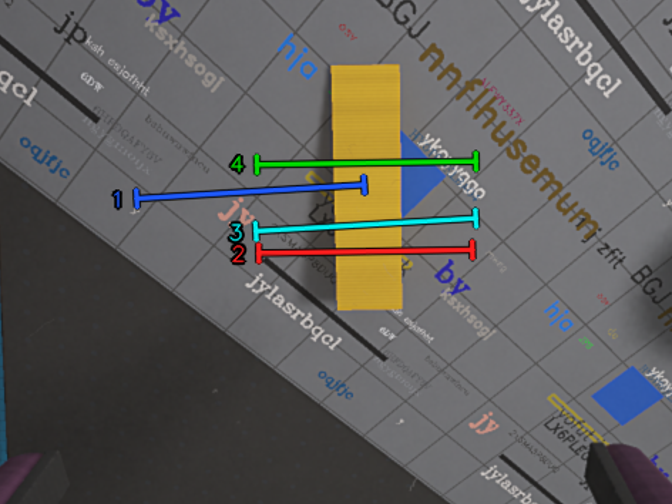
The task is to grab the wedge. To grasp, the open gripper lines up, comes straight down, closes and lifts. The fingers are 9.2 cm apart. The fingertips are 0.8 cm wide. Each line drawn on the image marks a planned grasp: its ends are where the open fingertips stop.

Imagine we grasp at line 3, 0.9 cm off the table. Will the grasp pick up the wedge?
Yes
